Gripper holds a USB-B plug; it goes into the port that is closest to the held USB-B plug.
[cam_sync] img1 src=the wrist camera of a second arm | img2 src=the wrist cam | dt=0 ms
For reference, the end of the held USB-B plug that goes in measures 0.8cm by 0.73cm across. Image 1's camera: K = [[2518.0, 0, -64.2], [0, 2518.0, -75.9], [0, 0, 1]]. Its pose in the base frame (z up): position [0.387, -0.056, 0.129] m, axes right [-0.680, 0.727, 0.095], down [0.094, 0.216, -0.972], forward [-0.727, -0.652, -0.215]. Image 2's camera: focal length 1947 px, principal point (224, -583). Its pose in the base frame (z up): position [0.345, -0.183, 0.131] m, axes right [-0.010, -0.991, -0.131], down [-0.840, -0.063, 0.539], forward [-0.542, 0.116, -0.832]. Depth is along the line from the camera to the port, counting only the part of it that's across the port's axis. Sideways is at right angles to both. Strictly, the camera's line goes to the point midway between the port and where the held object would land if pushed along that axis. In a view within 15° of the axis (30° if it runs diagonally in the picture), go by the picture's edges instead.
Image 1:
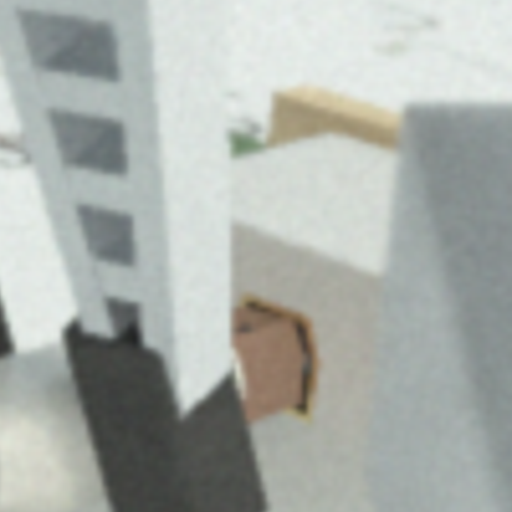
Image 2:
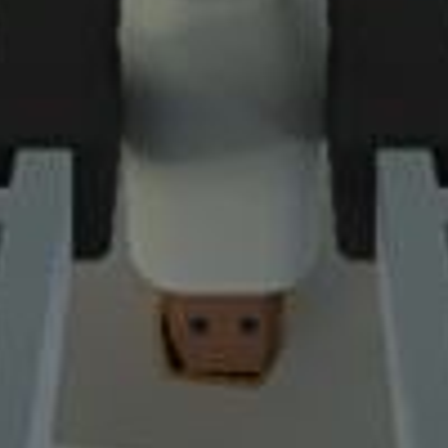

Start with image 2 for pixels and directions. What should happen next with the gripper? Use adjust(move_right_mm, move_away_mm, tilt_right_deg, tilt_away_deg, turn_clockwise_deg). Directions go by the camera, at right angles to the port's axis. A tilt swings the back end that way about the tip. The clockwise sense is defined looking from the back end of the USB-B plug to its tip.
adjust(-0.3, 0.2, -1, 0, 8)
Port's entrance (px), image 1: (270, 354)
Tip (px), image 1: (267, 352)
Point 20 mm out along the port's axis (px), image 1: (128, 408)
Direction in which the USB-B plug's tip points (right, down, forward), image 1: [0.69, -0.09, 0.72]
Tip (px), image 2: (224, 325)
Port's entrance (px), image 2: (220, 324)
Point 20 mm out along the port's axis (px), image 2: (217, 151)
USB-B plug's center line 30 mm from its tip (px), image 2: (224, 56)
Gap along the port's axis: 0.2 mm
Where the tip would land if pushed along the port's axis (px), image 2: (224, 326)
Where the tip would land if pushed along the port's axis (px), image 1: (268, 351)
